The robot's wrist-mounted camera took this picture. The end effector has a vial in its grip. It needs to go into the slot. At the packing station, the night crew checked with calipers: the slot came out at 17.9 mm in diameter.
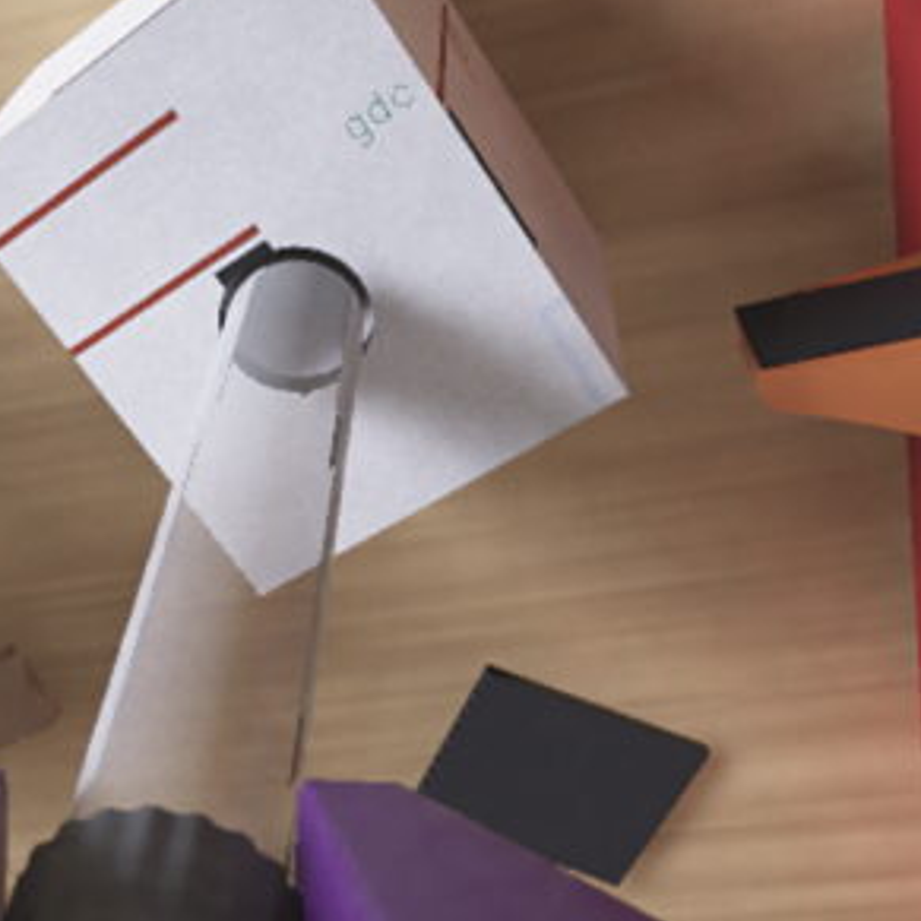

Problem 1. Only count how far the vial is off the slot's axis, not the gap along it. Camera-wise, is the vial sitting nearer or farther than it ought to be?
nearer
